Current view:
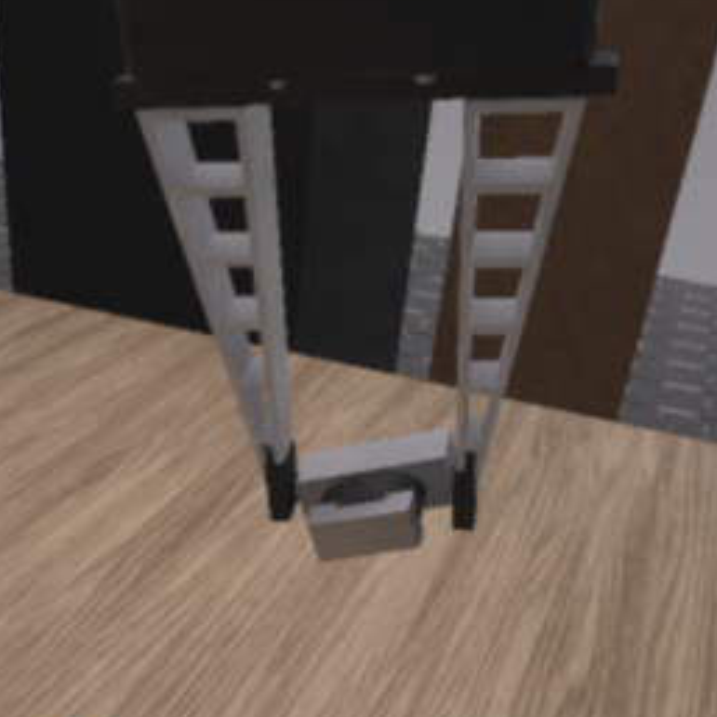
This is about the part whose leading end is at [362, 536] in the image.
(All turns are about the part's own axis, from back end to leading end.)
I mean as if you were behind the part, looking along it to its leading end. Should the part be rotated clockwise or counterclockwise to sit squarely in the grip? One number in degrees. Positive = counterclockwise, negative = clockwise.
+13.3
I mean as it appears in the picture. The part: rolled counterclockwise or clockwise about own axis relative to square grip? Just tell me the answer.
counterclockwise
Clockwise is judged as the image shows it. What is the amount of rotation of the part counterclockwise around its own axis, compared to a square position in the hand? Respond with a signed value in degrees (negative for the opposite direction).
+13.3
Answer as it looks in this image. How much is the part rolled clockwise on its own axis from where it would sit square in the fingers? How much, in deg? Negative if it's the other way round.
-13.3
